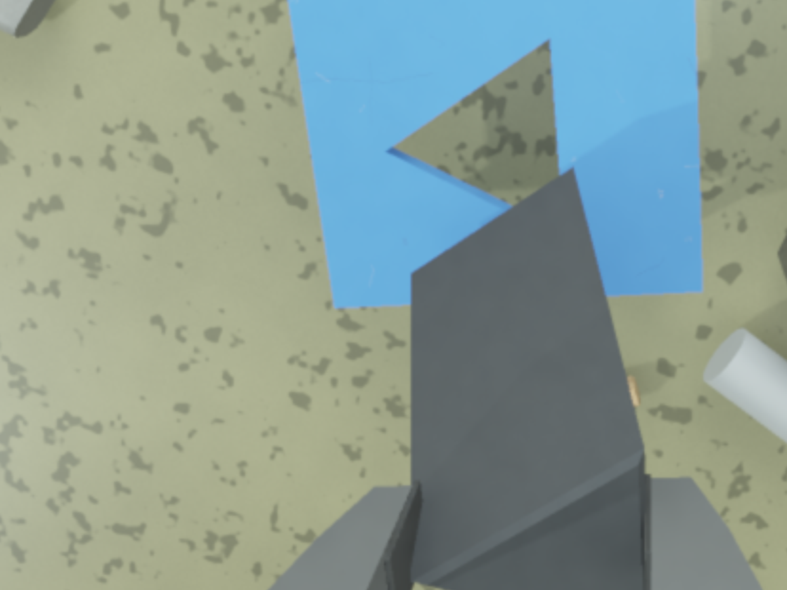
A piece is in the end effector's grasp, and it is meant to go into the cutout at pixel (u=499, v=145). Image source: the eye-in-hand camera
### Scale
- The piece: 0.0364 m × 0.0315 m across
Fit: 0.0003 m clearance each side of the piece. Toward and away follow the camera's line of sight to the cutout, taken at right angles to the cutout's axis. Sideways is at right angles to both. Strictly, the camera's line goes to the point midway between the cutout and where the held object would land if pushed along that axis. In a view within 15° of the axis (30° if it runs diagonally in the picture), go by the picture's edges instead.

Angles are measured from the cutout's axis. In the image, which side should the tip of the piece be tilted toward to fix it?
Right
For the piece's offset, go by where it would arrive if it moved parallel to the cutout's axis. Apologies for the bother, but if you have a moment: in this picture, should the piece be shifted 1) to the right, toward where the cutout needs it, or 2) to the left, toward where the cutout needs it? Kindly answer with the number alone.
2
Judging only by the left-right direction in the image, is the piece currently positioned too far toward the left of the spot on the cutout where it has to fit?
No
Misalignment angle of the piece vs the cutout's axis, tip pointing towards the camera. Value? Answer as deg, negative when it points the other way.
8.8
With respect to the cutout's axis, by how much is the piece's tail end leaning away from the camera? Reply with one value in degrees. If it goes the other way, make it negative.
8.8
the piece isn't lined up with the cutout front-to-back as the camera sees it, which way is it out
back, away from the camera
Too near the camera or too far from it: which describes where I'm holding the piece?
Too far from it.
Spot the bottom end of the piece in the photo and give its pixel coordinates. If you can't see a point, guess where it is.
x=523, y=257
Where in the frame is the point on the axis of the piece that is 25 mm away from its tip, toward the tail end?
x=534, y=334
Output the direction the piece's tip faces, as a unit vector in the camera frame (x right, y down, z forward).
[-0.11, -0.58, 0.81]
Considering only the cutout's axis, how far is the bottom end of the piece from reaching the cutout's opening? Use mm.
Can't tell exactly when looking along the axis: about 0 to 12 mm. A look from the side would help.
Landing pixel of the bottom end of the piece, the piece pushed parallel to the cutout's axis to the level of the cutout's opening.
x=526, y=248
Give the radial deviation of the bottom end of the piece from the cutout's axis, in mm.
20
